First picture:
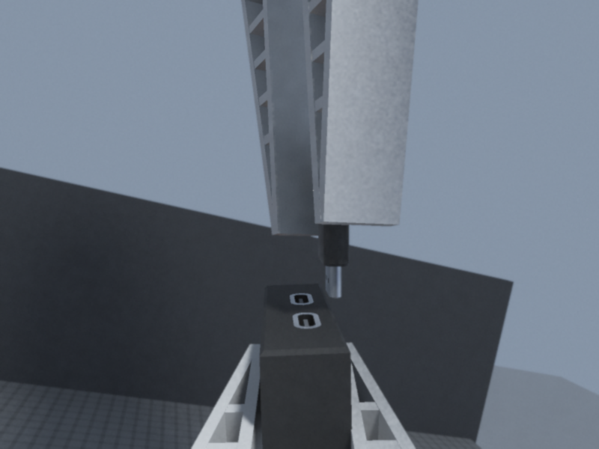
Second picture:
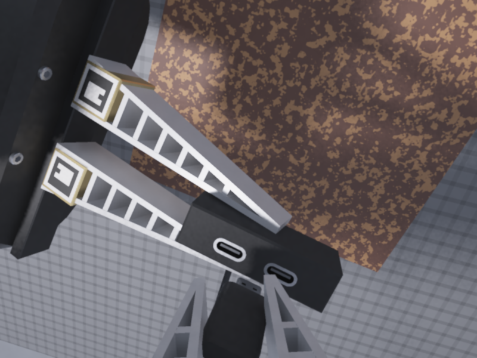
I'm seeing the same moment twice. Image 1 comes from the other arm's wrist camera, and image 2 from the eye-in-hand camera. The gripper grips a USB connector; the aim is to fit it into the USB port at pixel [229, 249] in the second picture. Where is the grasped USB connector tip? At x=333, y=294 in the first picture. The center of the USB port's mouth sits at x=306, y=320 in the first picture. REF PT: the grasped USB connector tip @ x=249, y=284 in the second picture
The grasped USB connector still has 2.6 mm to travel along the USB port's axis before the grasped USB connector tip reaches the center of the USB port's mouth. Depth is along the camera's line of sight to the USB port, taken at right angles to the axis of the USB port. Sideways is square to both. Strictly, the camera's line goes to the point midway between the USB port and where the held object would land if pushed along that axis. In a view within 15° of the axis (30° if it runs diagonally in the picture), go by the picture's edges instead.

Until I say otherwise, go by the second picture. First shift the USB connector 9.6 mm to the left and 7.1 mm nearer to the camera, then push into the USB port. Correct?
Yes. It's already straight, so go ahead.
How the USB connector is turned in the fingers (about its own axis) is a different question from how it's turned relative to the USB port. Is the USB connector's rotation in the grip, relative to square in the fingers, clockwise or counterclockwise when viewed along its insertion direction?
Clockwise
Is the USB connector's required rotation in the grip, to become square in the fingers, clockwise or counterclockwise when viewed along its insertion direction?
Counterclockwise
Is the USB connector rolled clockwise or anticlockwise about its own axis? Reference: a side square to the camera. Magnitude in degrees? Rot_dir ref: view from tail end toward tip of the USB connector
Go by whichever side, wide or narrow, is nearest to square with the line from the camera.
clockwise, 8°
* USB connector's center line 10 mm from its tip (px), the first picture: x=333, y=247
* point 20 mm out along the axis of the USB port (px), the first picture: x=303, y=216
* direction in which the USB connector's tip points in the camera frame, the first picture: [0.01, 1.00, 0.08]
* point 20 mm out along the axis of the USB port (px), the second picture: x=215, y=278
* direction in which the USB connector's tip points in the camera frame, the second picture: [0.17, -0.21, 0.96]
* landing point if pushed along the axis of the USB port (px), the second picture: x=250, y=281
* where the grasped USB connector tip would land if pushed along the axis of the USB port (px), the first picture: x=333, y=305
